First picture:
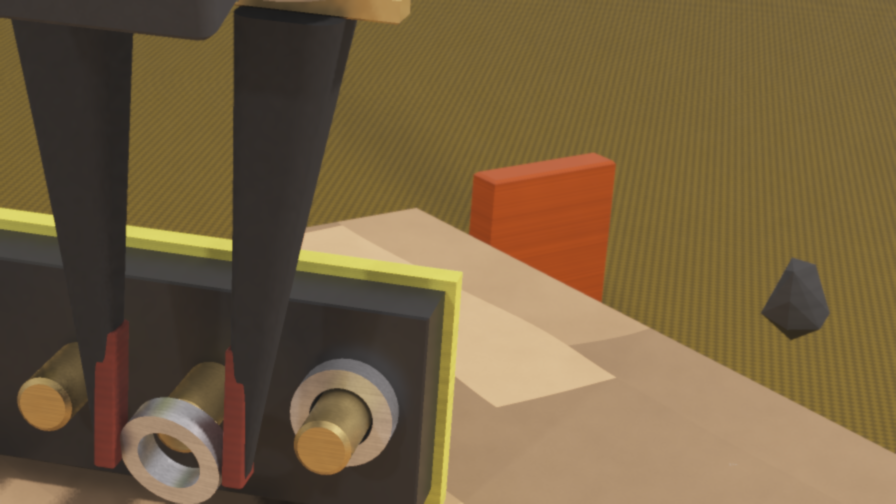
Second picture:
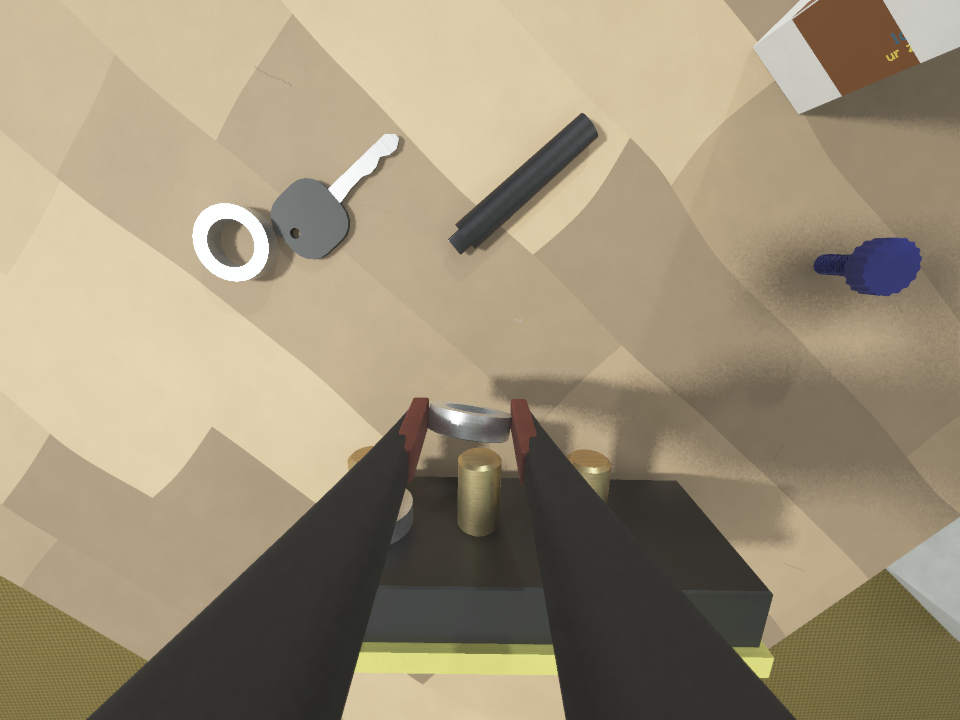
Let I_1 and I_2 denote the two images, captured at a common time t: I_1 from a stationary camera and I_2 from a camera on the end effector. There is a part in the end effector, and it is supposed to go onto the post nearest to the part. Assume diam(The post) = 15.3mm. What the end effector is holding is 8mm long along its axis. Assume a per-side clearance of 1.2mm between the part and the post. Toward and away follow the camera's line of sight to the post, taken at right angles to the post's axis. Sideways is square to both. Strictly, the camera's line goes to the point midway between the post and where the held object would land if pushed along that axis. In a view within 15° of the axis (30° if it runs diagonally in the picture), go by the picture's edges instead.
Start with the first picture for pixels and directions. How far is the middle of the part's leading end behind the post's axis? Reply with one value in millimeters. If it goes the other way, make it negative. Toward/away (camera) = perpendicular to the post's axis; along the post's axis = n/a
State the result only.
-3.7
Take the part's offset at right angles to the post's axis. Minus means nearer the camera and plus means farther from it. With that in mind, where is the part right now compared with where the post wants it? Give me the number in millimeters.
-3.7 mm
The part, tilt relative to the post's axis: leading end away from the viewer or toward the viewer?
toward
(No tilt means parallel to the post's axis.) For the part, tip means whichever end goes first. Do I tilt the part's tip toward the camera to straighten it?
No.
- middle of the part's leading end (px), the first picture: [183, 440]
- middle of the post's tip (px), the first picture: [180, 427]
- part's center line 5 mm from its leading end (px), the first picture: [174, 453]
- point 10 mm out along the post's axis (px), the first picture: [166, 444]
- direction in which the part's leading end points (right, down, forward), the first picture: [0.36, -0.54, 0.76]
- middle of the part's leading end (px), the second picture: [467, 432]
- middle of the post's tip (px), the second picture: [479, 456]
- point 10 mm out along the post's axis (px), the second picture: [480, 430]
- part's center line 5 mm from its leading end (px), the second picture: [470, 417]
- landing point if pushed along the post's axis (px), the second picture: [467, 458]
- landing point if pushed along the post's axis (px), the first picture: [196, 425]
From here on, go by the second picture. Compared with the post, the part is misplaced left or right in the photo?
Left
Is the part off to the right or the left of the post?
It's off to the left.
